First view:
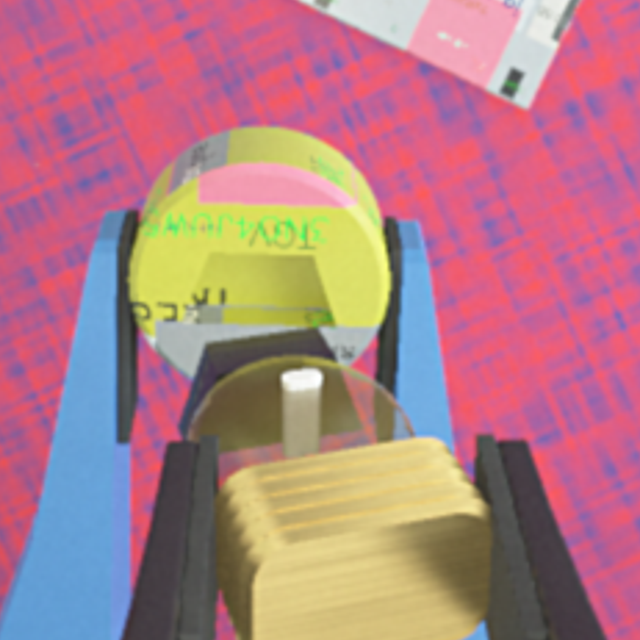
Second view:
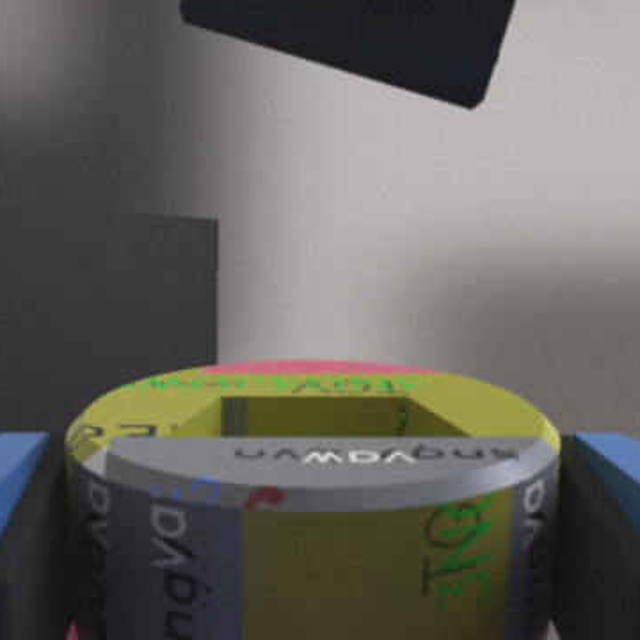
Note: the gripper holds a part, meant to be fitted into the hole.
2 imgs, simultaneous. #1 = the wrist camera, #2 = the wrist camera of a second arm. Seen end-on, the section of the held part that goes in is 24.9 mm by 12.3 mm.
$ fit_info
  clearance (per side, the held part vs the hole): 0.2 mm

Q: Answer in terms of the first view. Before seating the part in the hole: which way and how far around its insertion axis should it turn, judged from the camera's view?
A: clockwise 2°
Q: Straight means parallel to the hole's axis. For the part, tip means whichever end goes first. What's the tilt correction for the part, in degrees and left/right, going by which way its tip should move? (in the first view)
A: 16° right
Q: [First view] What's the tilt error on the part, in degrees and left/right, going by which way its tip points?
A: 16° left
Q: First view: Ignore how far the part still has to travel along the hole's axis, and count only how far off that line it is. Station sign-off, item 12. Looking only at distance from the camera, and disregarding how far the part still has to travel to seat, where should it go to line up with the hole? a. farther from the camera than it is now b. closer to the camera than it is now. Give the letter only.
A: a
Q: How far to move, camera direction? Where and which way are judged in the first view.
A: 2.2 mm away from the camera.
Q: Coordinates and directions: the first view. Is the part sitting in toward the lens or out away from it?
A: in
